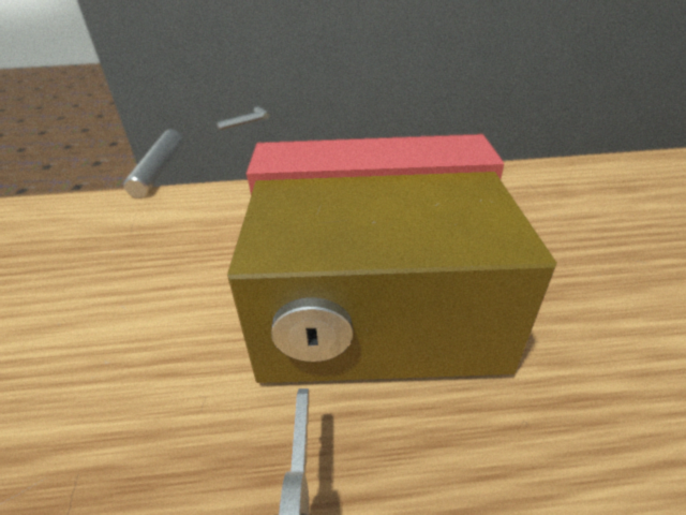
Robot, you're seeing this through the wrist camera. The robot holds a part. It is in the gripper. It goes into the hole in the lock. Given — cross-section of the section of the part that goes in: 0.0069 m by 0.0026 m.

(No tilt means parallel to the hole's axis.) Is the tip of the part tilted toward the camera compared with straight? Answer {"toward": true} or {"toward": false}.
{"toward": true}
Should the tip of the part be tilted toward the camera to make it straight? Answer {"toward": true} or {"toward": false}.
{"toward": false}
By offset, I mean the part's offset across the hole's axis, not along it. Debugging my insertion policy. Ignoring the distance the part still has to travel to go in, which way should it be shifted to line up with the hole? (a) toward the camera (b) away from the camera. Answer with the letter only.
a
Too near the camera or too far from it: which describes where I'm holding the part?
Too far from it.
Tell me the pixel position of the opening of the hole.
(312, 336)
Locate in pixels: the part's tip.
(303, 390)
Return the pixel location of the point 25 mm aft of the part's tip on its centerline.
(297, 498)
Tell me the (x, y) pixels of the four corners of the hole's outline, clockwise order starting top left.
(305, 327), (316, 327), (318, 345), (307, 345)
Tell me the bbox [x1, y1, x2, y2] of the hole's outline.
[305, 327, 318, 345]
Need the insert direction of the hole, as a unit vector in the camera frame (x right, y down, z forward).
[-0.02, -0.62, 0.78]
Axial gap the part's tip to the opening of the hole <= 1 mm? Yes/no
no
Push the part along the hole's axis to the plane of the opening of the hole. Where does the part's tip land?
(306, 353)
